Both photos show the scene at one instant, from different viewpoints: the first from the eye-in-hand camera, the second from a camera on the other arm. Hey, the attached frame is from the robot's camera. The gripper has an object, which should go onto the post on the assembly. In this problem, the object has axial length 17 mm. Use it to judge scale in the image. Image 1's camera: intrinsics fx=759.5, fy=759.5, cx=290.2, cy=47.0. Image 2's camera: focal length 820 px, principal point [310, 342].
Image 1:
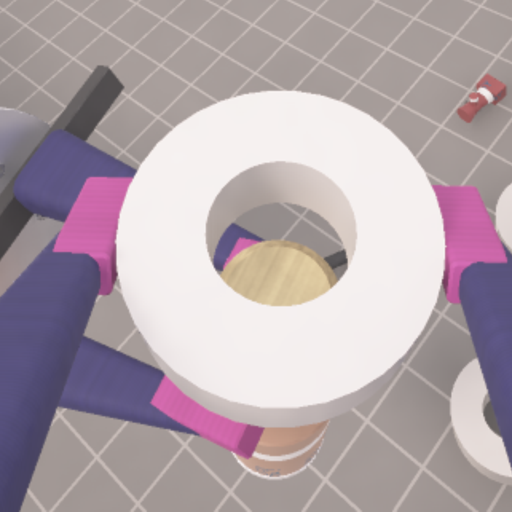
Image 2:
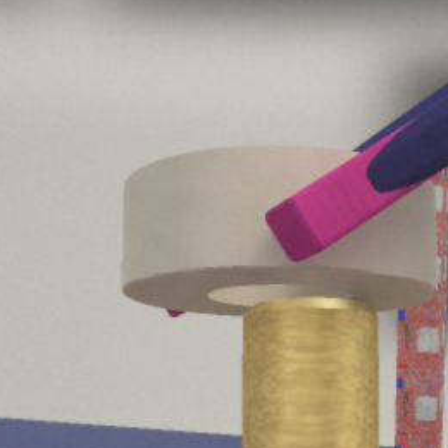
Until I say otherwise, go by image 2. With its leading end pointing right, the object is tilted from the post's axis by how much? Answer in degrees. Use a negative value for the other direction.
0
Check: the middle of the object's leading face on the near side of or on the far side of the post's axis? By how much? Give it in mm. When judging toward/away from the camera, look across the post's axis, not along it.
Near side, 1.9 mm
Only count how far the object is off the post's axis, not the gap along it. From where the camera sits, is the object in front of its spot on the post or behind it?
in front
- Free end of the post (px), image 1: [277, 299]
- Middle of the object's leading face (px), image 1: [280, 266]
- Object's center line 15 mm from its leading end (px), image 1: [281, 235]
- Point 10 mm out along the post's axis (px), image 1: [278, 281]
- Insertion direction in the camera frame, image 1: [-0.02, 0.57, 0.82]
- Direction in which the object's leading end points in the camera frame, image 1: [-0.02, 0.57, 0.82]
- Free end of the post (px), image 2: [310, 306]
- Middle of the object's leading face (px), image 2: [280, 297]
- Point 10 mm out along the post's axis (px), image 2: [310, 249]
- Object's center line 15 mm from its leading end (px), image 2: [280, 211]
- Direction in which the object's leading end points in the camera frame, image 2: [0.00, 0.99, -0.10]
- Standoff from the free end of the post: 1.3 mm
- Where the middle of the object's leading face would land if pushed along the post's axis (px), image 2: [280, 304]
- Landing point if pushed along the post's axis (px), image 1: [280, 268]
